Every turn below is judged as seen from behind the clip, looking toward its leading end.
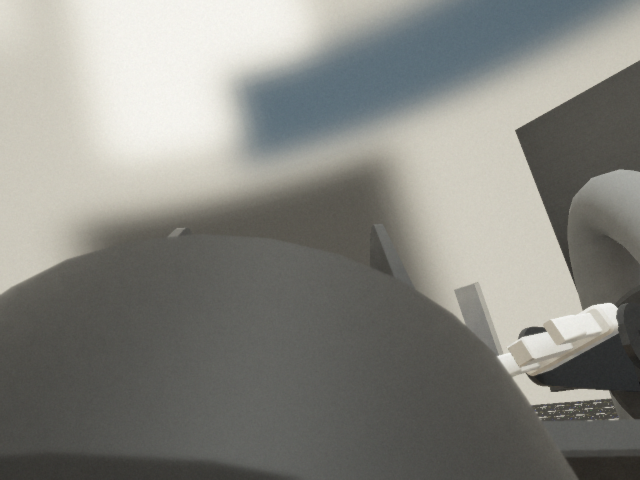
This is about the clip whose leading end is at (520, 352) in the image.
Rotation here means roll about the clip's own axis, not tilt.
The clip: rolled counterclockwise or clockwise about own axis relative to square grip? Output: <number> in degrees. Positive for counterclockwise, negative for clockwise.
-16.7
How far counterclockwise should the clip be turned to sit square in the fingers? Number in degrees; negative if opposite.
16.7
